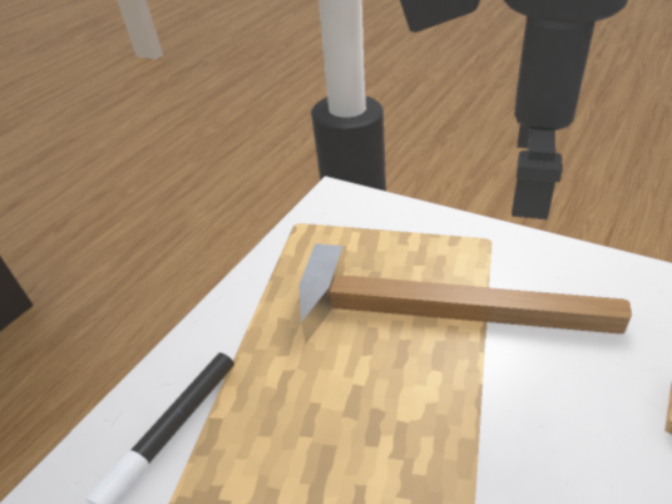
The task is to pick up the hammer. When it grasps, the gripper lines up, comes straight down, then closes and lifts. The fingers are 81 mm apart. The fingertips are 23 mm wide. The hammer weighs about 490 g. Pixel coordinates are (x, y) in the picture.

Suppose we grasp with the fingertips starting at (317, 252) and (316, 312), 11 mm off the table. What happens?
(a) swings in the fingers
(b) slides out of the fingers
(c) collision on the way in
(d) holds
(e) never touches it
c
